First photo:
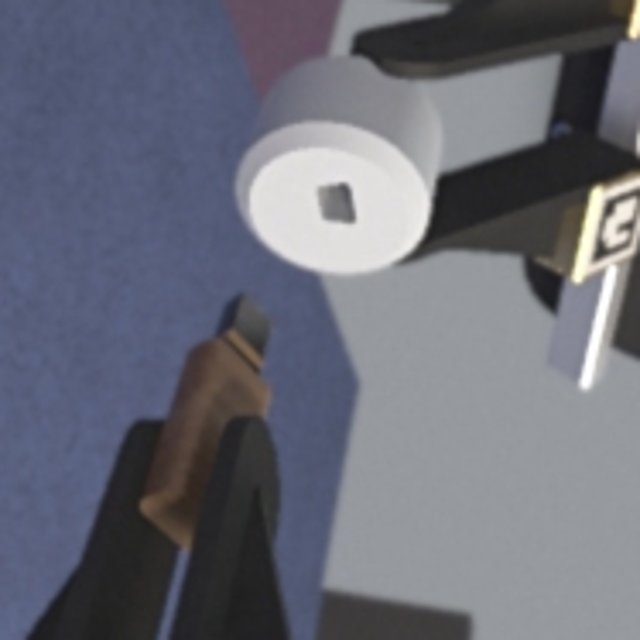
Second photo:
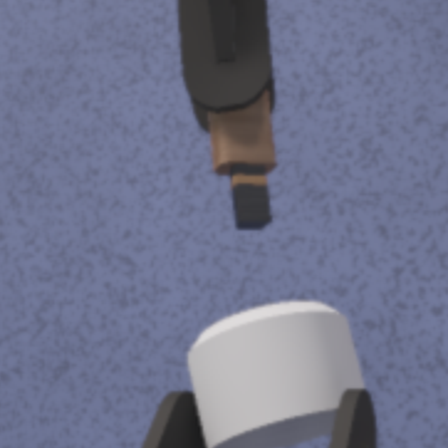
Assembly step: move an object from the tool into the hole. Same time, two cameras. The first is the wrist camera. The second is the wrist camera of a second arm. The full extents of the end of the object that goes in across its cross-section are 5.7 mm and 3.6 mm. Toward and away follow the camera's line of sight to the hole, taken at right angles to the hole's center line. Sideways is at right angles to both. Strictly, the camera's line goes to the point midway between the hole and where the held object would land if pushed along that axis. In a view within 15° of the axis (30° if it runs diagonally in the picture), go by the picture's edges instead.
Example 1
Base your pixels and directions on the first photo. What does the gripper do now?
Swing the object's rear end 4.1 degrees away from the camera, pivoting on its tip. Turn it 28.6 degrees clockwise, as seen from its rear end. Shift the object 0.65 cm right and 0.29 cm towards the camera. Then guide it straight in.
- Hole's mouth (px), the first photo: [335, 203]
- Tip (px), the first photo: [247, 312]
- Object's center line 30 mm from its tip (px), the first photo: [188, 520]
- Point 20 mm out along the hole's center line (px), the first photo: [304, 323]
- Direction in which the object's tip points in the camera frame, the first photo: [-0.01, -0.72, 0.70]
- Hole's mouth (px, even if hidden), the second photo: [272, 322]
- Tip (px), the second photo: [252, 225]
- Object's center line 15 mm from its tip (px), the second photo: [242, 139]
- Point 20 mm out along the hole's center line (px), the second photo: [245, 197]
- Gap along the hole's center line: 1.81 cm
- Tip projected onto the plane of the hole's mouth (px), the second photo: [276, 334]
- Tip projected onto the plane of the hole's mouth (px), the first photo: [279, 206]
